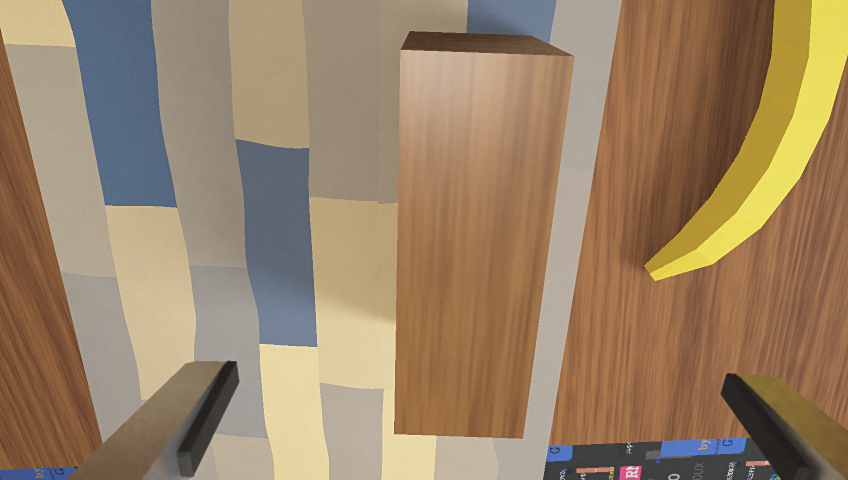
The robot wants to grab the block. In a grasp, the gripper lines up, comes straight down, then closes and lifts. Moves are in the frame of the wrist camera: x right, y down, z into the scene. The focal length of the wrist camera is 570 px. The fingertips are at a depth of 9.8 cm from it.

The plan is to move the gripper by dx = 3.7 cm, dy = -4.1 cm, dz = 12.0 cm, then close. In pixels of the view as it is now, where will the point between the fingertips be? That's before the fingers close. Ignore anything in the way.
(547, 192)

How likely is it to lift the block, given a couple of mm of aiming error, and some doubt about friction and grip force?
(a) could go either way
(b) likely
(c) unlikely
c

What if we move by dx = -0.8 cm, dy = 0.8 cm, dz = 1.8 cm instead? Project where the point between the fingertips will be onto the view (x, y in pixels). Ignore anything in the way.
(431, 394)

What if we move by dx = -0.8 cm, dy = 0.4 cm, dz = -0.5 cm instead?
(431, 410)

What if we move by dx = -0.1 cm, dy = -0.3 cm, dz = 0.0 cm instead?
(472, 358)
